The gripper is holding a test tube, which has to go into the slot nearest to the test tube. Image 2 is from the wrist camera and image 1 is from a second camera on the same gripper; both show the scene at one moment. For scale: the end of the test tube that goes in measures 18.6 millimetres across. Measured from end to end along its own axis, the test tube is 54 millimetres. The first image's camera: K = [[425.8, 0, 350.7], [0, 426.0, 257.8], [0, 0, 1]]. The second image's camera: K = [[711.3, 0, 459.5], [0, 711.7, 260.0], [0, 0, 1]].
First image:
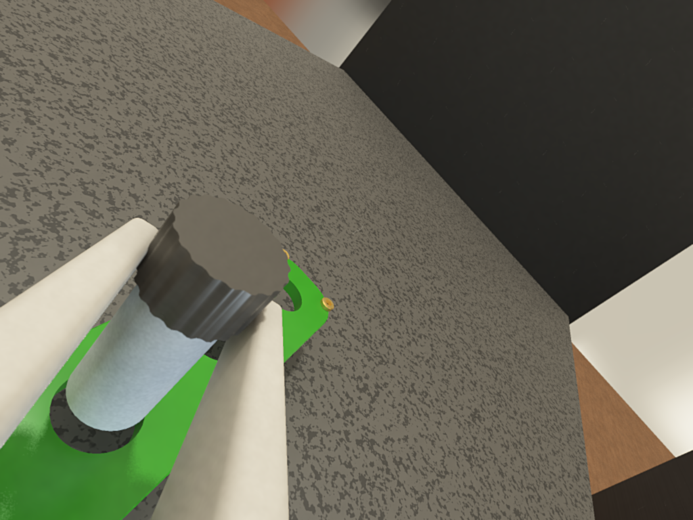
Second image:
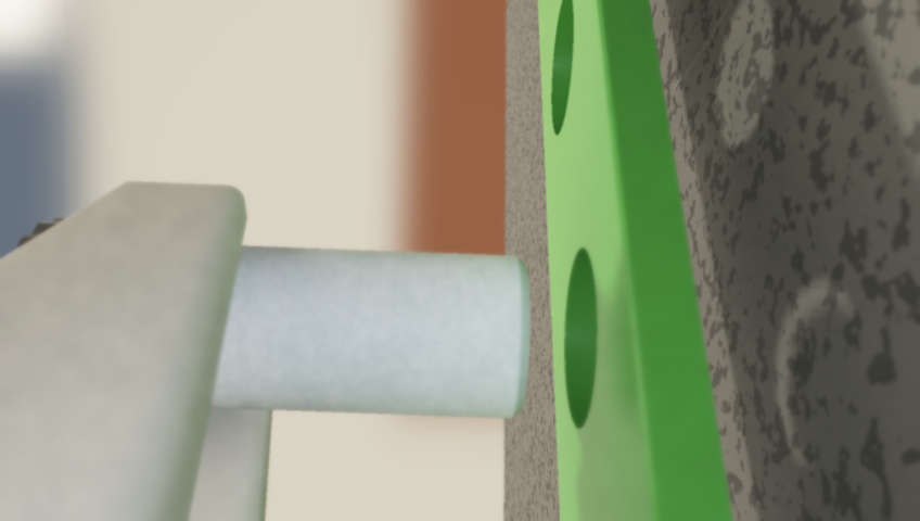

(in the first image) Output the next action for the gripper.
It's lined up and straight, so guide it straight in.
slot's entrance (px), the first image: [100, 409]
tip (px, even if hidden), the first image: [110, 393]
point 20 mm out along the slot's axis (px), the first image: [138, 364]
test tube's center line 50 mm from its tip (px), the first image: [226, 255]
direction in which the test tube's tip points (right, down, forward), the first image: [-0.65, 0.63, 0.42]
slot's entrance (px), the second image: [578, 336]
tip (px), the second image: [521, 336]
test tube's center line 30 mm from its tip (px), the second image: [261, 326]
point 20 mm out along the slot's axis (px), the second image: [404, 330]
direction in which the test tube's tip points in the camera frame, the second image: [1.00, 0.04, 0.01]
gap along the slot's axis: 0.0065 m
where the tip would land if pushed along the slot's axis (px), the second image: [577, 338]
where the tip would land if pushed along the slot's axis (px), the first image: [99, 407]

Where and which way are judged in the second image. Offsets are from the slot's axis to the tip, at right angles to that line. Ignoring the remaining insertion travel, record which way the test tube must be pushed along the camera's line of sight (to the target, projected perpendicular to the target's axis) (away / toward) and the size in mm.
Toward, 0.7 mm
